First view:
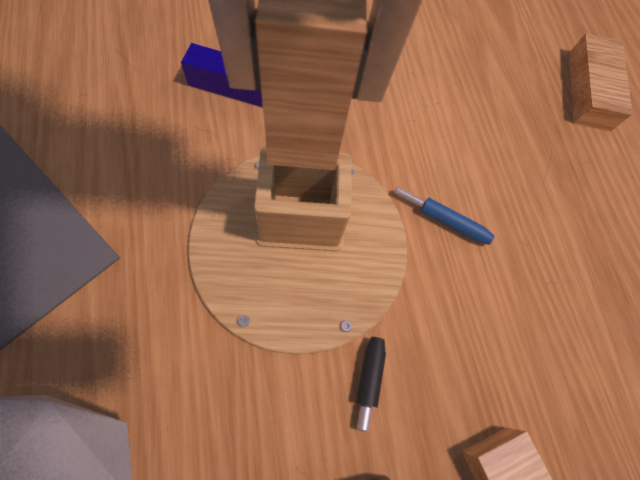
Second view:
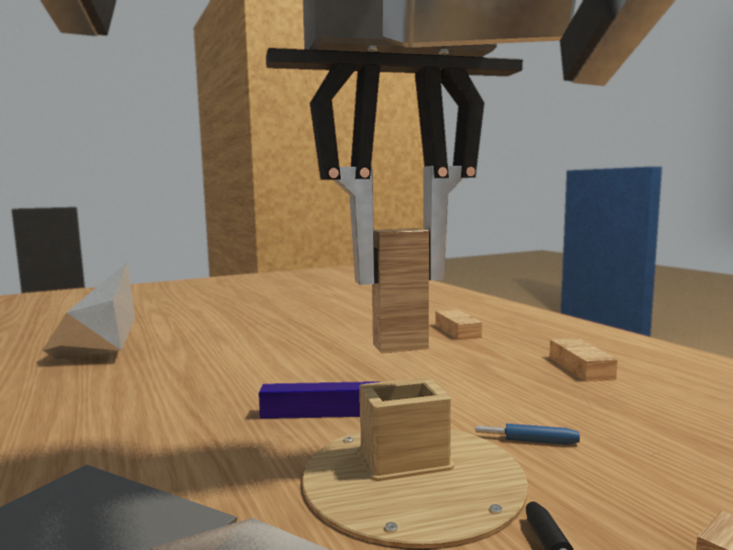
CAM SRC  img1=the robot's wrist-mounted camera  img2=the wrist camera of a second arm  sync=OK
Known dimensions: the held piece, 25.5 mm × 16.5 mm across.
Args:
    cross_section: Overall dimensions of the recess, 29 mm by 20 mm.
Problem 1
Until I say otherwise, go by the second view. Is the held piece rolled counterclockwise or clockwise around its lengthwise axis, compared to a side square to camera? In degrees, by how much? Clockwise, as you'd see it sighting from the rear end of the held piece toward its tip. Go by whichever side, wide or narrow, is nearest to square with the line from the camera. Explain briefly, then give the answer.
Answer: Across its tip, its midline runs from (376, 349) to (423, 345)
Square to the camera, that would run from (376, 347) to (424, 347)
So it's rolled about 17° counterclockwise
Answer: counterclockwise, 17°
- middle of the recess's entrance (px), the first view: (304, 181)
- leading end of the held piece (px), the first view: (302, 149)
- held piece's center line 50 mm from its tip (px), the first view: (310, 40)
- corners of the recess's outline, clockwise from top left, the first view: (273, 158), (337, 164), (336, 203), (270, 198)
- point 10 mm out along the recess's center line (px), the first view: (305, 169)
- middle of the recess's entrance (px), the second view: (403, 390)
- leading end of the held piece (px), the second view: (400, 347)
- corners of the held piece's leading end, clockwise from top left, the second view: (372, 344), (418, 341), (428, 349), (381, 353)
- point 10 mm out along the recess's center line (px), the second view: (403, 372)
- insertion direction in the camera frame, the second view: [0.02, 0.99, 0.16]
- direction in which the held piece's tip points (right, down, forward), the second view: [0.02, 0.99, 0.16]
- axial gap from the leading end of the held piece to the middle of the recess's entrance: 24.3 mm
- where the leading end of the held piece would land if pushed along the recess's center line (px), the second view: (400, 391)
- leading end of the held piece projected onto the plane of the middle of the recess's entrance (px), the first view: (300, 180)
